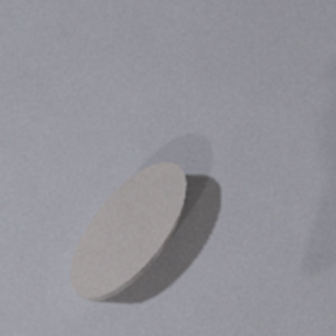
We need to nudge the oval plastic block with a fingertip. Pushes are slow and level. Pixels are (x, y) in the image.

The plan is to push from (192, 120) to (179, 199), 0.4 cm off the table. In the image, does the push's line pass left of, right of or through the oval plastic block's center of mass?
Right of it

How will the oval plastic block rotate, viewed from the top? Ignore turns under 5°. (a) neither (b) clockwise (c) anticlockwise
b
